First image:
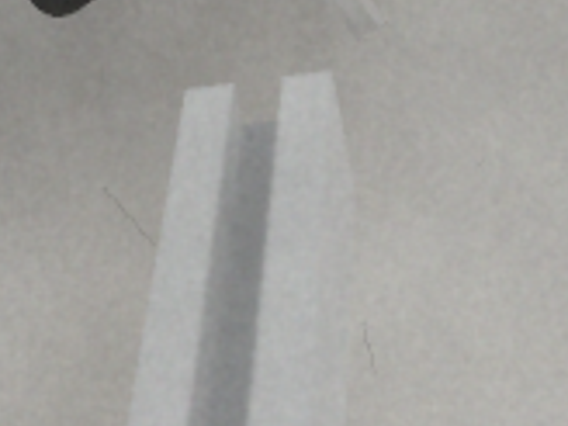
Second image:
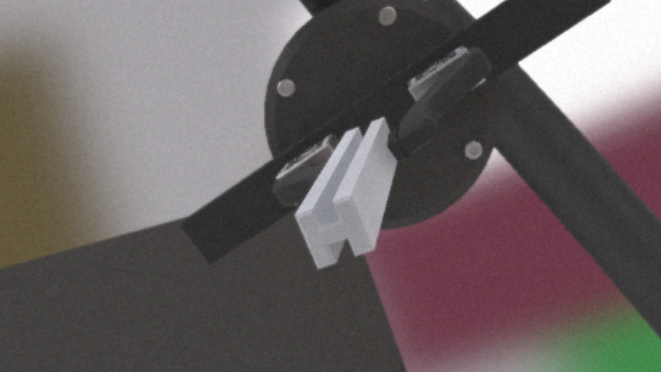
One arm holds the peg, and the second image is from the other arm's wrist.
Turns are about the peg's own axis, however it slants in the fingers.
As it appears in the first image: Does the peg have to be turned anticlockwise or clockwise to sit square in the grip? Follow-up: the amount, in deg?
12 degrees clockwise
